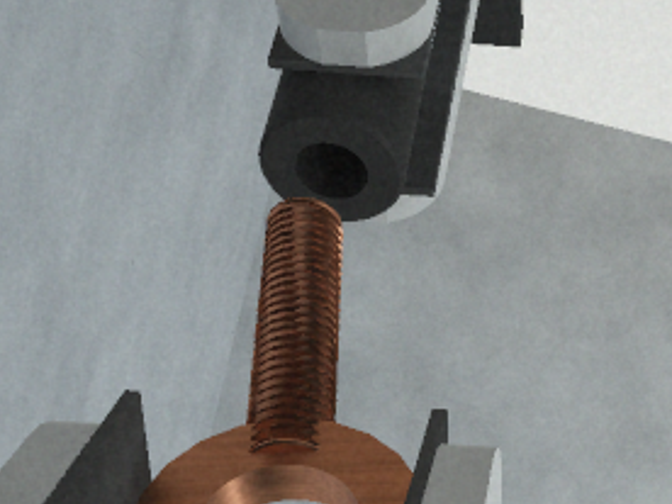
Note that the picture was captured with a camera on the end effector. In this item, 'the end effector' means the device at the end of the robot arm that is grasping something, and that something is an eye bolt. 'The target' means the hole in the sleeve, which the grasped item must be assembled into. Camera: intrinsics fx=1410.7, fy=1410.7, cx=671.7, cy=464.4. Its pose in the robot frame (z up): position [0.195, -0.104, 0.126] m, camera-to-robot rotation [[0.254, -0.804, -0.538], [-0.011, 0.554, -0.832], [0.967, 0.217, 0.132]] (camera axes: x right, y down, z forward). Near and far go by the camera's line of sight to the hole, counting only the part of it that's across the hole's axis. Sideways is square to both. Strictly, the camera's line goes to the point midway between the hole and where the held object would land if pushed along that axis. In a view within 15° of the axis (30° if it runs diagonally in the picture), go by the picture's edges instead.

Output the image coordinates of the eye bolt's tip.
(305, 224)
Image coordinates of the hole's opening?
(331, 171)
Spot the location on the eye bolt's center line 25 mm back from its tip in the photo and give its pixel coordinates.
(288, 462)
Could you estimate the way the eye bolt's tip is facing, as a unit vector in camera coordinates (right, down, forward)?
[-0.12, -0.75, 0.65]
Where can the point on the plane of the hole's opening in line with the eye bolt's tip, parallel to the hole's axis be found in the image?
(331, 123)
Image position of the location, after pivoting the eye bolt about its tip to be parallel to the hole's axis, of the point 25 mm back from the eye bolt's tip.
(239, 479)
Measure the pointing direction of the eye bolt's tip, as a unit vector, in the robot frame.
[0.22, -0.96, -0.20]
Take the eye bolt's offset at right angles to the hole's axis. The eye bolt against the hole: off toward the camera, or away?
toward the camera
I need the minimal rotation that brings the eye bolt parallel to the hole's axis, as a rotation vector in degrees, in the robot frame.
[-7, -3, 5]
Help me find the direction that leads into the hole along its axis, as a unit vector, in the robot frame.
[0.32, -0.95, -0.07]
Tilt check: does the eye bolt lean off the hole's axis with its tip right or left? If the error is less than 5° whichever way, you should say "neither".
Left
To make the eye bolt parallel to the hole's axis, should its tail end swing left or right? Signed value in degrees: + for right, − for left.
-6
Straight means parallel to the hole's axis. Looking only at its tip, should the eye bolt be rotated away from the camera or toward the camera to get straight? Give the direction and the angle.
Toward the camera, 6°
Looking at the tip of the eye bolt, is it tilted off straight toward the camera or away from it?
Away
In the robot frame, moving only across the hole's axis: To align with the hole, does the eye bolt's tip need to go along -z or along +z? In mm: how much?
+z, 0.3 mm
